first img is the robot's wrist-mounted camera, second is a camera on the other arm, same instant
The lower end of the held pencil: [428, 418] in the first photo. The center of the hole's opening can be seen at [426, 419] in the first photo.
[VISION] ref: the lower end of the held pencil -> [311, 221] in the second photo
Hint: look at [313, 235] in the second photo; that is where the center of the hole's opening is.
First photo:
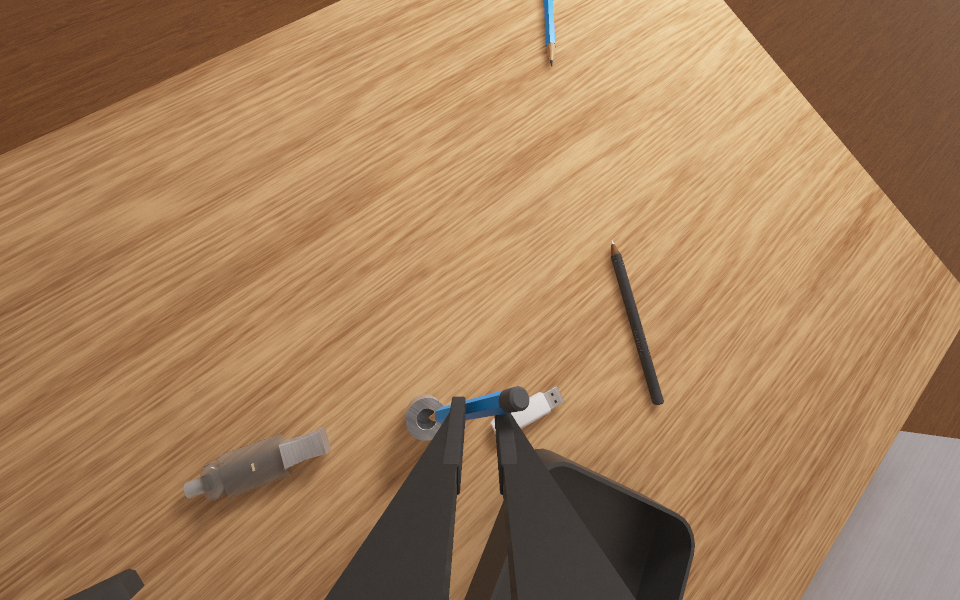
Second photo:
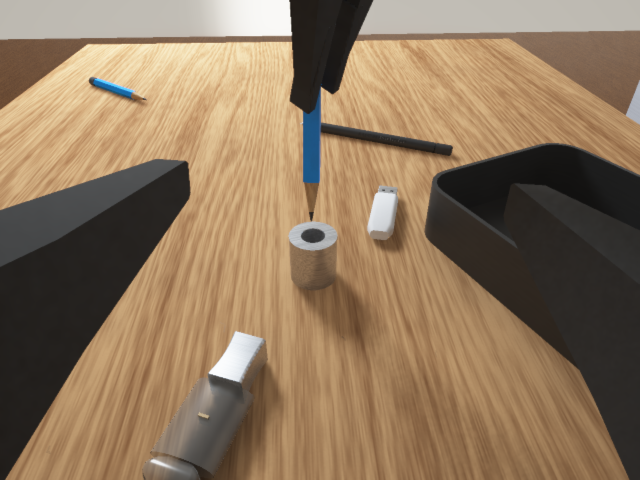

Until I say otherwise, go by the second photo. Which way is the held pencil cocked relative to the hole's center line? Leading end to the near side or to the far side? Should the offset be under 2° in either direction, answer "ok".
Near side
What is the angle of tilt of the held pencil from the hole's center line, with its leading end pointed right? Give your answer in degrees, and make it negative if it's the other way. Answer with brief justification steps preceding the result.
Leading end at [311, 221]
30 mm back along its center line: [311, 158]
If it were straight, that would be at [310, 165]
The difference has a component of 1.5 px right
At about 2.19 px/mm, that's 1.5 / 2.19 = 0.7 mm
Its tail end leans asin(0.7 / 30) = 1° that way, so its leading end points left
=> -1
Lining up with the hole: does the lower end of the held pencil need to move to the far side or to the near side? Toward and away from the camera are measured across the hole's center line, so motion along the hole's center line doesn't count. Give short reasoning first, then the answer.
Leading end at [311, 221], hole at [313, 235]
Gap along the axis ≈ 7.5 mm
Pushed straight in, it lands at [311, 233]
Its miss has a component of 1.7 px to the far side
Scale that way ≈ 1.19 px/mm
Offset = 1.7 / 1.19 = 1.4 mm
=> Near side
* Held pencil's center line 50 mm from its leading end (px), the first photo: [468, 409]
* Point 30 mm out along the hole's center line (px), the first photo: [430, 428]
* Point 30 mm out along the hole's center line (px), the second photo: [312, 181]
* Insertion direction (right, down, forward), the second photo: [0.00, 0.81, 0.59]
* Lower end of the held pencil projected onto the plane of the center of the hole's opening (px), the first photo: [427, 416]
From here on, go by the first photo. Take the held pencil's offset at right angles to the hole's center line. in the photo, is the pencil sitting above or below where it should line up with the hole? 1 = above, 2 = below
1
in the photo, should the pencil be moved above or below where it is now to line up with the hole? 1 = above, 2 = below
2
